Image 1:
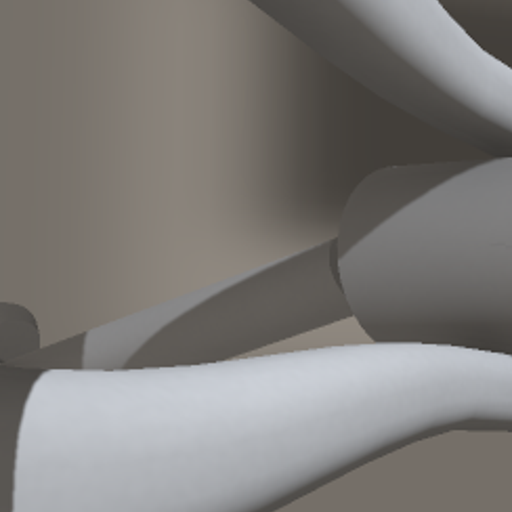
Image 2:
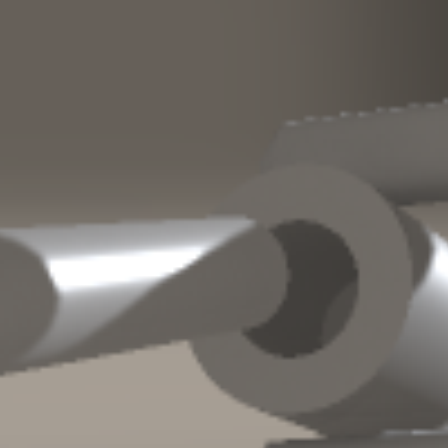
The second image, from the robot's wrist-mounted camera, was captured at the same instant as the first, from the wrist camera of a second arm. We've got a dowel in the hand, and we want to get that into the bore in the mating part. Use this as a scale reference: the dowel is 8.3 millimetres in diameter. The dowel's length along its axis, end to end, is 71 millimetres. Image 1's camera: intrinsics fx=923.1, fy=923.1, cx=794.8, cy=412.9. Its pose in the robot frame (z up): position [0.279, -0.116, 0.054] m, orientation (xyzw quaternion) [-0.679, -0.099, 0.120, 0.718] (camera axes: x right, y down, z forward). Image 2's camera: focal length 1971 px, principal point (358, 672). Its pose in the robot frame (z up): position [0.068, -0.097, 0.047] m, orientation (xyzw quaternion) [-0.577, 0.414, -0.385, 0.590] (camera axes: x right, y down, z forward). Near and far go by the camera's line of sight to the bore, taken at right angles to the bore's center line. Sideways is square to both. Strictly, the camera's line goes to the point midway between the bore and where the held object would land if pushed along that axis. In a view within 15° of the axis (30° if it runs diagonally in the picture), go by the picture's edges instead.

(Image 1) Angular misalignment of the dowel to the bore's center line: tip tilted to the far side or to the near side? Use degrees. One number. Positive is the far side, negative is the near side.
4
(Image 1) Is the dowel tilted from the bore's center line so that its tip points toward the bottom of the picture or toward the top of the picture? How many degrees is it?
Up, 15 degrees
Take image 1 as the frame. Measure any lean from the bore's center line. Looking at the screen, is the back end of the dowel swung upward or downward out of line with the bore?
downward
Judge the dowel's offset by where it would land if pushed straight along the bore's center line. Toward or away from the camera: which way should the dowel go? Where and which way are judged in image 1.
Toward the camera
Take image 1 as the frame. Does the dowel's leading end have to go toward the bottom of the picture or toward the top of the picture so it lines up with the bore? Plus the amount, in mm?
Up, 0.7 mm
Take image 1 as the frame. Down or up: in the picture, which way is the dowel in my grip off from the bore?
down
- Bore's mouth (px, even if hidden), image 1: (410, 263)
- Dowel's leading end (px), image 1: (359, 272)
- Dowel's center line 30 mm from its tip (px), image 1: (155, 345)
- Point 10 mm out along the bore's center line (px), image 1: (334, 266)
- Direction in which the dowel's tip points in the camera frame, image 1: [0.93, -0.24, -0.28]
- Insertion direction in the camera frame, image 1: [0.95, 0.02, -0.31]
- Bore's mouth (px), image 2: (294, 289)
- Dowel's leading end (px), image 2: (236, 273)
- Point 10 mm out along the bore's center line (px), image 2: (241, 260)
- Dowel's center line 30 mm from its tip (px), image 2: (45, 296)
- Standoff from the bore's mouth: 7.9 mm
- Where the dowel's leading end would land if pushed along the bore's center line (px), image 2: (278, 296)
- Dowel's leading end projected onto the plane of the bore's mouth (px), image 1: (419, 270)
